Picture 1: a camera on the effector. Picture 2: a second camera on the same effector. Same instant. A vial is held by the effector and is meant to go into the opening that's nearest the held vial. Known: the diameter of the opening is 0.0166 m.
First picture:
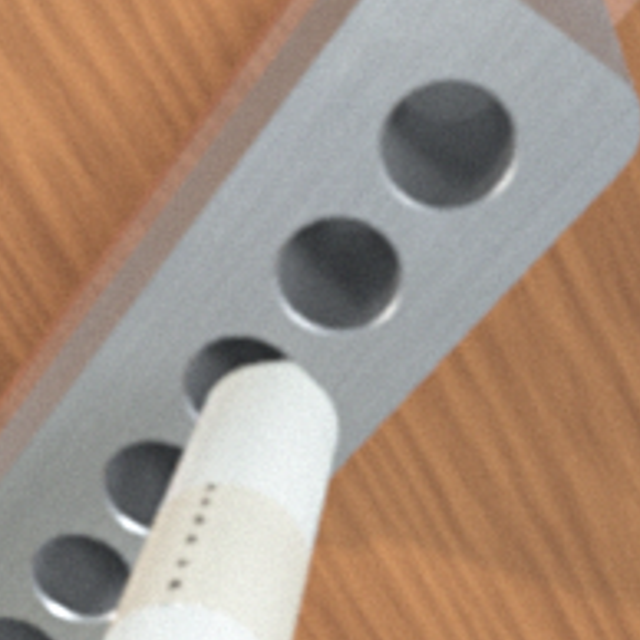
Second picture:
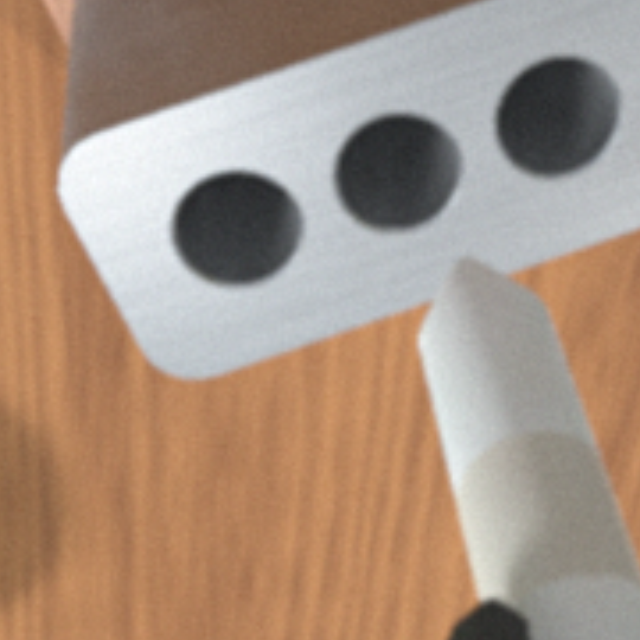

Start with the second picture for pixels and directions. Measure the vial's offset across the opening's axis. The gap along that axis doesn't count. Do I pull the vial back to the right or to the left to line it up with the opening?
left

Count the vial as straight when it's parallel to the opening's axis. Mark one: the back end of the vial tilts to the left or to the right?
left

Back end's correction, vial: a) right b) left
a

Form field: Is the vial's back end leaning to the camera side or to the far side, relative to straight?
The back end leans 3.2° to the far side.

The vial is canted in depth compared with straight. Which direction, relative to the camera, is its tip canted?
Toward the camera

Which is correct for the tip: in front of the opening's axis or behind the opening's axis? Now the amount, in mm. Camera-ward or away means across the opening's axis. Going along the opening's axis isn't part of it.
Behind, 2 mm
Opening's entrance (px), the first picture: x=338, y=276
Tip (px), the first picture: x=286, y=375
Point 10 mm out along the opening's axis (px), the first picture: x=331, y=309
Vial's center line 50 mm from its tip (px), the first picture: x=209, y=611
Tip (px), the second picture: x=466, y=269
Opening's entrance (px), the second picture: x=398, y=175
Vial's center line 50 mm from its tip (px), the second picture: x=552, y=558
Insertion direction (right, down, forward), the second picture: [-0.22, -0.61, 0.76]
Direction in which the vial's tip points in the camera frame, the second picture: [-0.20, -0.66, 0.72]
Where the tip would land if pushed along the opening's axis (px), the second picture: x=433, y=178
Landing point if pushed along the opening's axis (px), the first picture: x=306, y=290

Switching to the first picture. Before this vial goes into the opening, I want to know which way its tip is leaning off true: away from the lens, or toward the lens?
Away from the lens

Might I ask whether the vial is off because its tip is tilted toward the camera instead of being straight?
No

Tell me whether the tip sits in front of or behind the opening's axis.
Behind
